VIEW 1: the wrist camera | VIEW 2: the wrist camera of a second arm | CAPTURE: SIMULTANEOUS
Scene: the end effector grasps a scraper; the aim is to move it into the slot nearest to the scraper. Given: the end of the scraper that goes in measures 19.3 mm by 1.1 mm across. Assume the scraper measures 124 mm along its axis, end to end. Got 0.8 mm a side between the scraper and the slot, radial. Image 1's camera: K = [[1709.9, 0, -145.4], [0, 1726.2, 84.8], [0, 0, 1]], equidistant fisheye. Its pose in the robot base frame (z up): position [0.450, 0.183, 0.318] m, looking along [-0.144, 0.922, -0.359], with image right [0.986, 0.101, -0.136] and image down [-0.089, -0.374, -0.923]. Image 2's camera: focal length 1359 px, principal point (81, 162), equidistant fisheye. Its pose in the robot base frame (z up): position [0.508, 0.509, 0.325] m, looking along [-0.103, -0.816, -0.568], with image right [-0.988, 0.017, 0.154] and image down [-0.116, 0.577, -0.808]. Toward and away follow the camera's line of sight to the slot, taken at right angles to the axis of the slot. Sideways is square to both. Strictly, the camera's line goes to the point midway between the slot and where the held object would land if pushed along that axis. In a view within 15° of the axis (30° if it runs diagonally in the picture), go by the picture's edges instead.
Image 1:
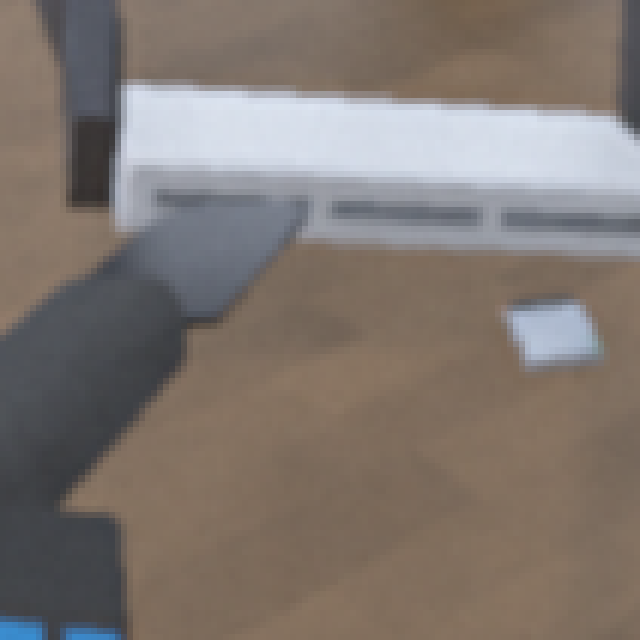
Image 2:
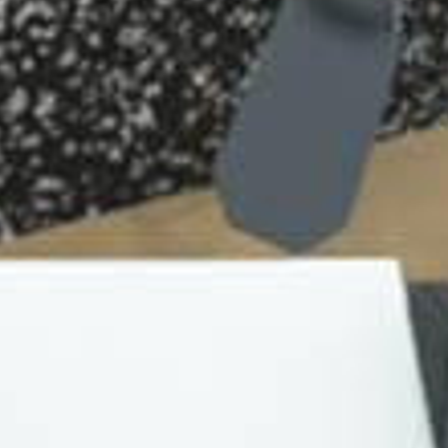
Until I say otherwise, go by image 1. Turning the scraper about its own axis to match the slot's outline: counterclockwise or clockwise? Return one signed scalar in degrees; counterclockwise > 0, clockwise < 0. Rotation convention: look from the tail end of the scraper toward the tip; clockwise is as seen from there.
-12
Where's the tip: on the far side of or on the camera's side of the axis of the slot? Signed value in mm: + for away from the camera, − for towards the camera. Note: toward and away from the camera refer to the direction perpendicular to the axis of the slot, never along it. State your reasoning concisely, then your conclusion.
Image 1: tip at (246, 202), slot at (233, 204)
Image 2: tip at (264, 239), slot at (273, 285)
Let g be the gap along the axis, d the offset away from image 1's camera, and s the offset to the right in image 1
s ≈ 1.6 mm
In image 1 it looks 0.3 mm out along the axis: 0.31 g + 0.95 d - 0.01 s = 0.3
In image 2 it looks 6.0 mm out along the axis: 0.76 g - 0.54 d + 0.36 s = 6.0
Solving: g = 6.0 mm, d = -1.6 mm
Answer: -1.6
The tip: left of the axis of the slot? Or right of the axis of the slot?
Right
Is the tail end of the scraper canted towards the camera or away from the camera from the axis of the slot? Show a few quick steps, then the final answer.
Tip at (246, 202)
50 mm back along its center line: (119, 327)
If it were straight, that would be at (298, 357)
The difference has a component of 73.2 px towards the camera
At about 9.53 px/mm, that's 73.2 / 9.53 = 7.7 mm
Its tail end leans asin(7.7 / 50) = 9° that way, so its tip points away from the camera
Answer: Towards
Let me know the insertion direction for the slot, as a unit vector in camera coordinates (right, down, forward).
[0.11, -0.23, 0.97]
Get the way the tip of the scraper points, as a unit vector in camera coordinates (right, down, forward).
[0.45, -0.18, 0.87]
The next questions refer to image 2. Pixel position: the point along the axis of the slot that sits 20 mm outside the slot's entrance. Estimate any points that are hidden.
(258, 174)
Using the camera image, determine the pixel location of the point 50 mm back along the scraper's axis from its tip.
(347, 11)
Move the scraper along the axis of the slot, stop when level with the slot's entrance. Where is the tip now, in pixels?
(268, 274)
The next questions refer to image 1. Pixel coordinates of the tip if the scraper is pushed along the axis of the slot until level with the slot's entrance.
(241, 188)
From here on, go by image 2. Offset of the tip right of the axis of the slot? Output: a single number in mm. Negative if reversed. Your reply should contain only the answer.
-0.4
